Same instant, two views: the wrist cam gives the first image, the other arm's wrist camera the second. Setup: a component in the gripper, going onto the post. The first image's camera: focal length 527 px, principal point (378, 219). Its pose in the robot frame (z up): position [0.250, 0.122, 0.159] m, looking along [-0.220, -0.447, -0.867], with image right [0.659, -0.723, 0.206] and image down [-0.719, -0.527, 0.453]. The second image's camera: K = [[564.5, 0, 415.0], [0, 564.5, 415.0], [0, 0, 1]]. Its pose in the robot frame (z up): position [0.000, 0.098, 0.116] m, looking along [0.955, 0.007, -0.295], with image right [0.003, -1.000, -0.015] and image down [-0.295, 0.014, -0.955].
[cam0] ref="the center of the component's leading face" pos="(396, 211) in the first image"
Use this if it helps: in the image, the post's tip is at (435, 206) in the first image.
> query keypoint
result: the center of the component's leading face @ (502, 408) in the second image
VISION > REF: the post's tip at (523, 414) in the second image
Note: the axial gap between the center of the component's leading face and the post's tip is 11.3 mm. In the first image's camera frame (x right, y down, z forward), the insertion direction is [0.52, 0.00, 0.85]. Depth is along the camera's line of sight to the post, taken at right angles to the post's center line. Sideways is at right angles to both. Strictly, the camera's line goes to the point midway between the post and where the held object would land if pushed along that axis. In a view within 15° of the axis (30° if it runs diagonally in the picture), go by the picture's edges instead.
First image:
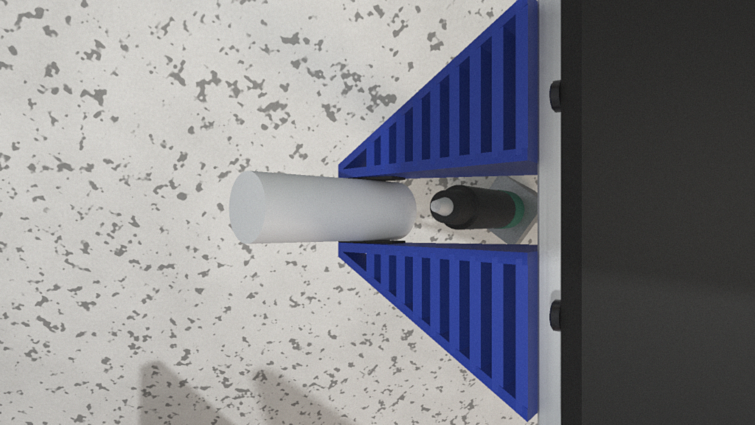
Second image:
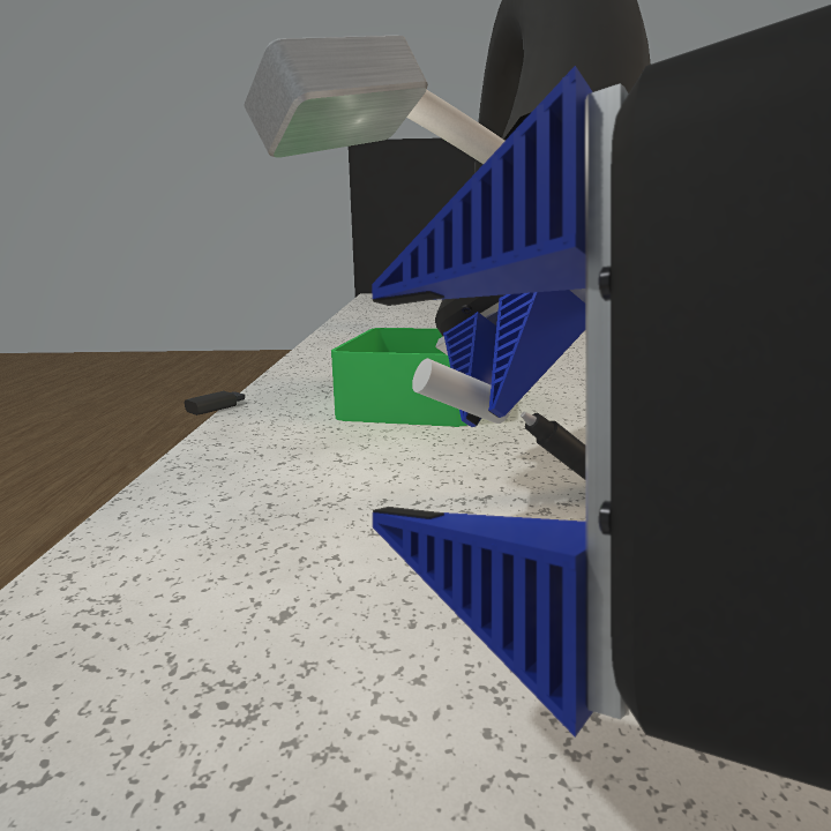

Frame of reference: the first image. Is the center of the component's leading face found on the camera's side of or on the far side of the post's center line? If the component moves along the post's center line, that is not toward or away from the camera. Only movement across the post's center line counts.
Far side
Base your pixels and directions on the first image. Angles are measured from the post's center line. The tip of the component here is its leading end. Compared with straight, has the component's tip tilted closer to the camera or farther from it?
Closer to the camera.
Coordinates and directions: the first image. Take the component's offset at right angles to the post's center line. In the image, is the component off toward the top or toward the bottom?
Bottom
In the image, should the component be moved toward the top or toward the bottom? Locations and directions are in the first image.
Top
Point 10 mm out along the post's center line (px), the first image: (417, 205)
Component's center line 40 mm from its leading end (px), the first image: (247, 207)
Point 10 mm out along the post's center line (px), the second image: (506, 401)
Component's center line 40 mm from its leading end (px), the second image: (422, 375)
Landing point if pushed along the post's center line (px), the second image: (521, 423)
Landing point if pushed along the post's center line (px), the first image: (417, 211)
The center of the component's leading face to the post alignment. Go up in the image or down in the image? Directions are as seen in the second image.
Up
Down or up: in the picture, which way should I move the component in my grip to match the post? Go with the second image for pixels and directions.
up
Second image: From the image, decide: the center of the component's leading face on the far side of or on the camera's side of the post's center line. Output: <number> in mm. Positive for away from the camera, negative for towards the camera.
-4.1
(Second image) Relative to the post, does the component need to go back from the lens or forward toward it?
Back from the lens, 4.1 mm.
